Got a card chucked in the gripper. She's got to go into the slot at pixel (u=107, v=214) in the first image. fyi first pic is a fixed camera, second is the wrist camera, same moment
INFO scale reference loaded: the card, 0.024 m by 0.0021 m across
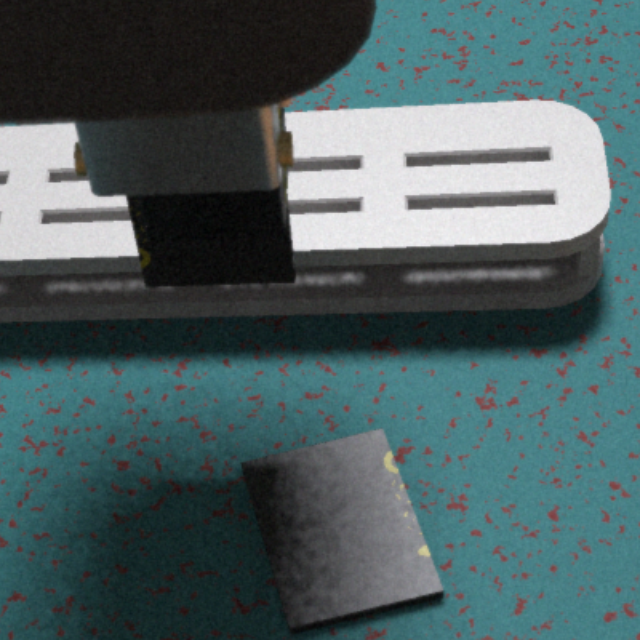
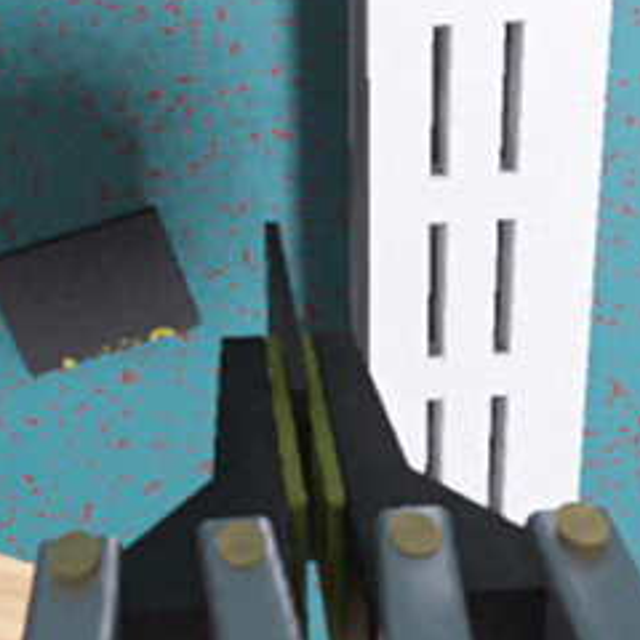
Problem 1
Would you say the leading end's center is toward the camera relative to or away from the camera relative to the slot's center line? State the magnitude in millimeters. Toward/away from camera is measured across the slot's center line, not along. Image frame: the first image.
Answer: Toward, 31 mm
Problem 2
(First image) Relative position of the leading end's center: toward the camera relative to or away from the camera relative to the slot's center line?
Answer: Toward
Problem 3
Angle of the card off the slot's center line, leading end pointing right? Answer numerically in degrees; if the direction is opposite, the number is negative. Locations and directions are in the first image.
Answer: 0
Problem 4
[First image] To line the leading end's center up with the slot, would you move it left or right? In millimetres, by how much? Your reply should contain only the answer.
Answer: Left, 16 mm
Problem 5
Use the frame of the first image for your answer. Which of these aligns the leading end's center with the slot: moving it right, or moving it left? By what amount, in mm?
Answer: Left, 16 mm
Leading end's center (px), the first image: [220, 280]
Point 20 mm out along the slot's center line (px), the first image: [88, 132]
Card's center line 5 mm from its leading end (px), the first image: [216, 259]
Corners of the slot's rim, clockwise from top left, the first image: [42, 211], [176, 206], [175, 216], [40, 221]
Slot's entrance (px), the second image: [439, 103]
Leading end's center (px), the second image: [273, 294]
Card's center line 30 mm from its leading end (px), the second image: [301, 464]
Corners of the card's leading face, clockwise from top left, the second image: [263, 220], [278, 219], [282, 365], [268, 366]
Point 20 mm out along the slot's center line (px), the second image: [482, 174]
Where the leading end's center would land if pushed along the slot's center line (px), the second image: [265, 249]
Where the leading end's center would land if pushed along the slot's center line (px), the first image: [227, 324]
